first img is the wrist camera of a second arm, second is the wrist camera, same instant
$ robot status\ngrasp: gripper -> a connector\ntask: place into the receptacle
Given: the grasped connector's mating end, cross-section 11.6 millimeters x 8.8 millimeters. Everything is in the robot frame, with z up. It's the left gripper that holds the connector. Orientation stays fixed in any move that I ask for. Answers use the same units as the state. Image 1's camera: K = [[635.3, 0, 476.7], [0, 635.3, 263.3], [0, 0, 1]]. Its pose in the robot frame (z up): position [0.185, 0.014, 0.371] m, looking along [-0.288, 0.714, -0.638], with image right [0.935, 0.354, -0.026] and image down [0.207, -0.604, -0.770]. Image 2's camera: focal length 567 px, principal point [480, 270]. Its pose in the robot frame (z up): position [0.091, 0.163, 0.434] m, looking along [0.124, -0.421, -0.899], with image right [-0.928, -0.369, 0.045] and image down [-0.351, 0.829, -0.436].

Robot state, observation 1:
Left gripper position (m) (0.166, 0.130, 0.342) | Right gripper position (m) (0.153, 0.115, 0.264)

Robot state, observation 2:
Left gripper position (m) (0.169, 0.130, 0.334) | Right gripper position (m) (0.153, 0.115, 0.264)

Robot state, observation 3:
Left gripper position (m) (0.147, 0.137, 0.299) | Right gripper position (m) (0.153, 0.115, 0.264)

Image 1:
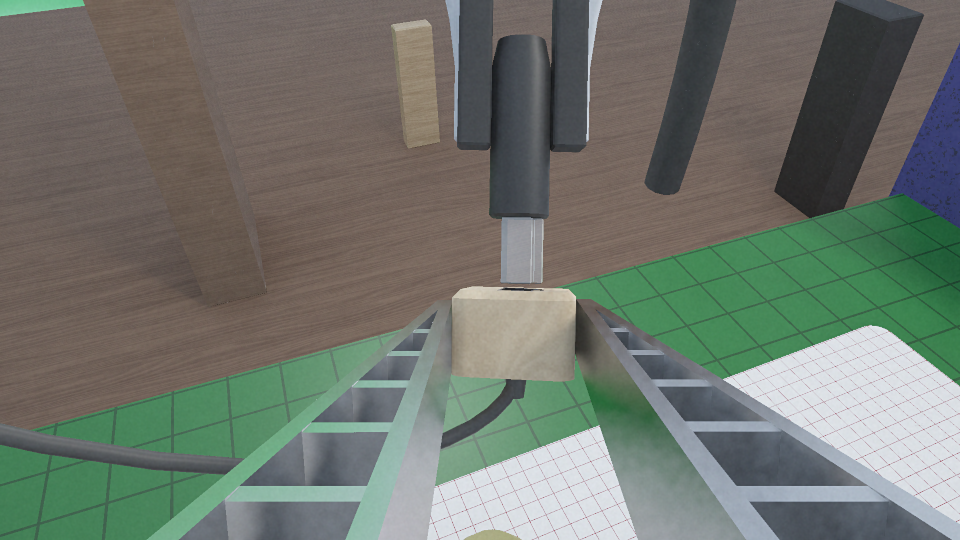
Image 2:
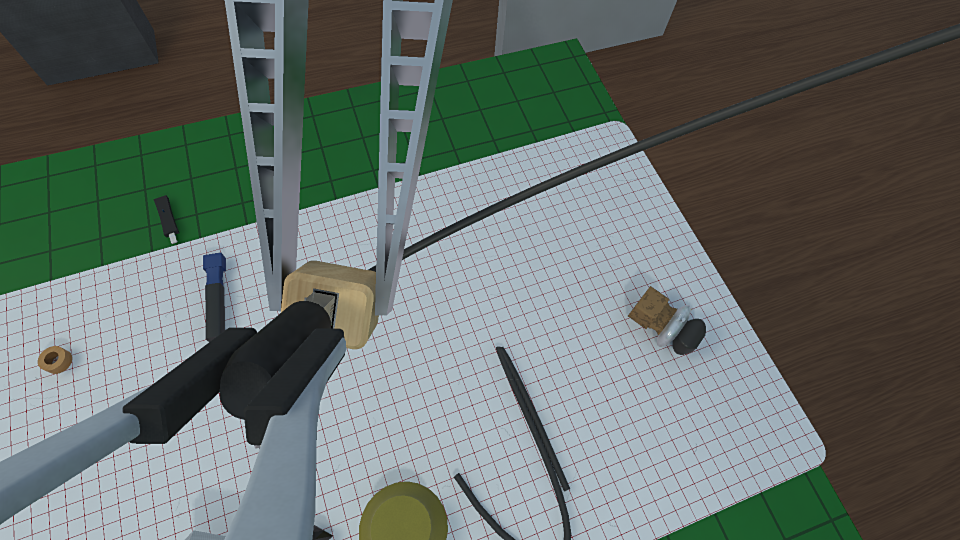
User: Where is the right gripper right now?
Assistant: (0.153, 0.115, 0.264)
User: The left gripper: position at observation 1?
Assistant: (0.166, 0.130, 0.342)
